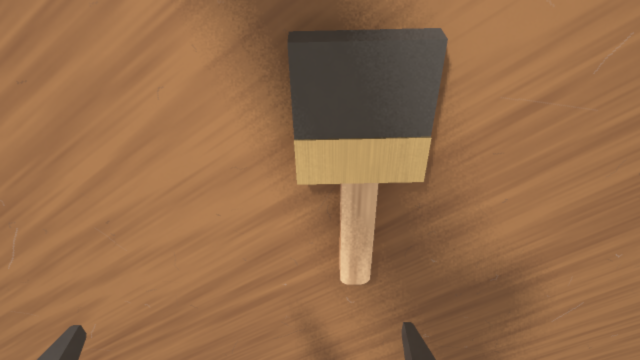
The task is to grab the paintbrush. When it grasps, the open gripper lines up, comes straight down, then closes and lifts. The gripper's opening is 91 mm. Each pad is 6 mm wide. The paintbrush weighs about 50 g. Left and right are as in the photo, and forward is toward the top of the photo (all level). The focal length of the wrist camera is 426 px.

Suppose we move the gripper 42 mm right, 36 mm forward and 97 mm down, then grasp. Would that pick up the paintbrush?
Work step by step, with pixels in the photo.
Open fingertips: (254, 65) and (476, 64)
Their height above the table: 9 mm
Way in: clear.
The fingers overlap it by 3 mm from their tips.
Width at the pads: 61 mm
Once gripped, the pads press on it head-on.
Weight: about 50 g
Center of mass: (360, 156), 49 mm horizontally from the middle of where it's gripped
The pads can hold that.
Answer: Yes
